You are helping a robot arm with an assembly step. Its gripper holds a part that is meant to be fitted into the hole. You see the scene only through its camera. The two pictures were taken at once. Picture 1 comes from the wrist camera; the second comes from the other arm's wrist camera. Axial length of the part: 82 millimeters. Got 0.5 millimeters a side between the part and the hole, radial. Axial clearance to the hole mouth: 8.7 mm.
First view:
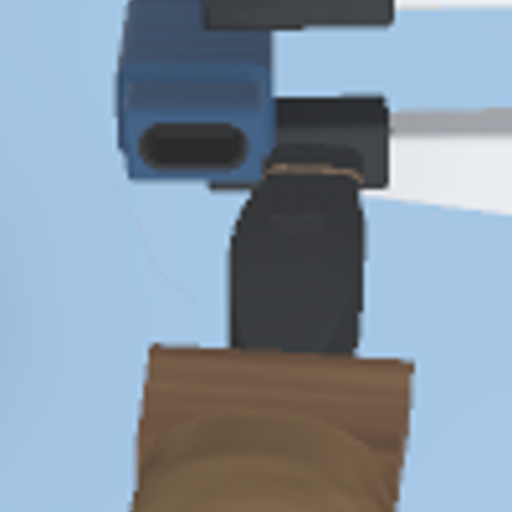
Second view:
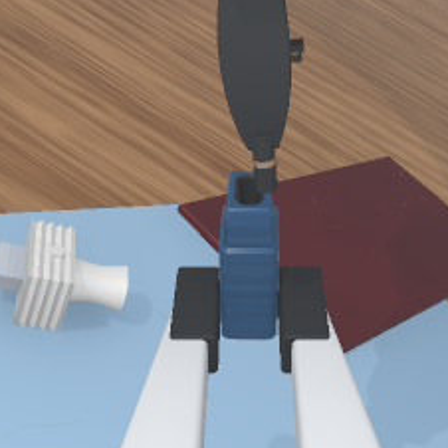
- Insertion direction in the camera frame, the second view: [0.00, 0.82, 0.58]
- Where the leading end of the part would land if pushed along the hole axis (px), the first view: (314, 122)
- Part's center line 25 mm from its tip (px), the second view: (253, 27)
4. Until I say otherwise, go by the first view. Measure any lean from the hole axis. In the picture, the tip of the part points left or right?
right
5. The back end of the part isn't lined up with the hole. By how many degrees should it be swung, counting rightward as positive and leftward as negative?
+6°
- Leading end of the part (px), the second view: (266, 182)
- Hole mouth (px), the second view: (249, 188)
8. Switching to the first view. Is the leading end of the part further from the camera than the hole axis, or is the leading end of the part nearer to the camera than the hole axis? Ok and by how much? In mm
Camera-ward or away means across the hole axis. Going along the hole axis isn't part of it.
Nearer, 2.8 mm
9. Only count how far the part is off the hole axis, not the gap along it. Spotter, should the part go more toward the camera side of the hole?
No
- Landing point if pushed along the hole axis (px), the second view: (265, 226)
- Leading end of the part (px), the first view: (316, 158)
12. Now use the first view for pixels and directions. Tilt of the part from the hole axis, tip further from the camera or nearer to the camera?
Nearer
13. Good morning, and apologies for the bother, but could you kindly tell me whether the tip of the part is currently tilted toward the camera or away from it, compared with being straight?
Toward
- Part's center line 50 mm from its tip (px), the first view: (266, 477)
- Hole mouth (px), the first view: (193, 147)
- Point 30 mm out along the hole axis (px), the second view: (250, 27)
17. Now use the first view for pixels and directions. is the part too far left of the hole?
no
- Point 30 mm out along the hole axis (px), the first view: (184, 287)
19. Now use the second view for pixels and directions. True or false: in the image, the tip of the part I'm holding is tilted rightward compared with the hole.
True
